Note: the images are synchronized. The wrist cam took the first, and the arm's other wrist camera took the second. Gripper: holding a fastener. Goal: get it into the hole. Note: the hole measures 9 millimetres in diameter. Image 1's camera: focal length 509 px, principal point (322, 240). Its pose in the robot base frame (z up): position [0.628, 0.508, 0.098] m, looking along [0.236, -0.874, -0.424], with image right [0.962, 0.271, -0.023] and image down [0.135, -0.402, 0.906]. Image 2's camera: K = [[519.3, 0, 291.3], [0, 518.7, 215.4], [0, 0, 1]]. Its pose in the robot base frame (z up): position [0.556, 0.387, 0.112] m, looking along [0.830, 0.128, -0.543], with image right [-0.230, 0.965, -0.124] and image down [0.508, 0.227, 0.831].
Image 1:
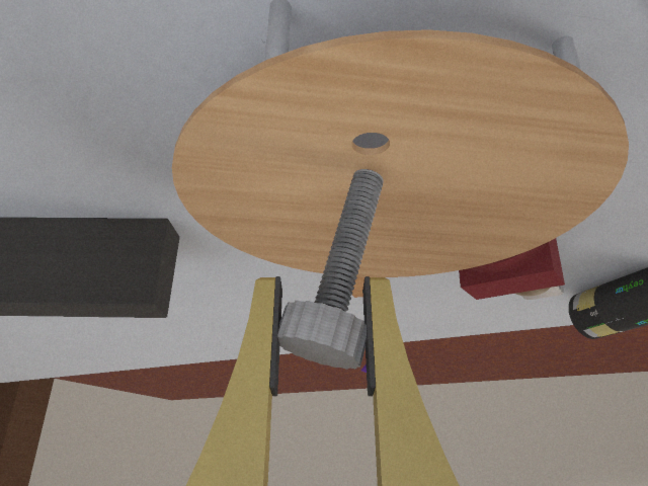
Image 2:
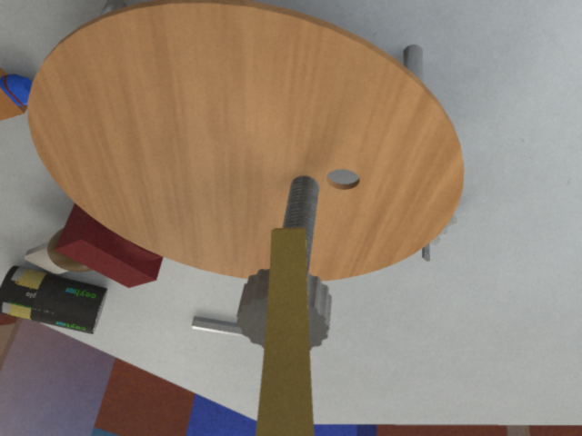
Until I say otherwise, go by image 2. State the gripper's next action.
Tilt the fastener's back end 15° to the far side, pivoting on its tip. Move the fastener 0.0099 m right and 0.0009 m to the near side. Then push it straight in.
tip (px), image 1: (368, 177)
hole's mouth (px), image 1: (370, 144)
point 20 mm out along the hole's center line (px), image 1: (372, 219)
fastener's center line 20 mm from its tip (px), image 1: (348, 247)
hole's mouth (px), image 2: (342, 179)
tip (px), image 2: (305, 186)
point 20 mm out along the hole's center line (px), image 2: (337, 243)
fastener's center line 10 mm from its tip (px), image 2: (301, 210)
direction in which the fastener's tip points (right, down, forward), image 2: [0.12, -0.66, 0.74]
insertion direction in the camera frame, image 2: [0.12, -0.83, 0.54]
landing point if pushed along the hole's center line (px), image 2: (306, 177)
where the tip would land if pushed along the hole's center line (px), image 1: (368, 167)
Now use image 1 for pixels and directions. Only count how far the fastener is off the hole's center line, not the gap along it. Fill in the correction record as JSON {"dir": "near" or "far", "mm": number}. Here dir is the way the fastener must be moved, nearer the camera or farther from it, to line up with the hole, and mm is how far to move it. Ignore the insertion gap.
{"dir": "near", "mm": 9.9}
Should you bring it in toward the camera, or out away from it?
In toward the camera
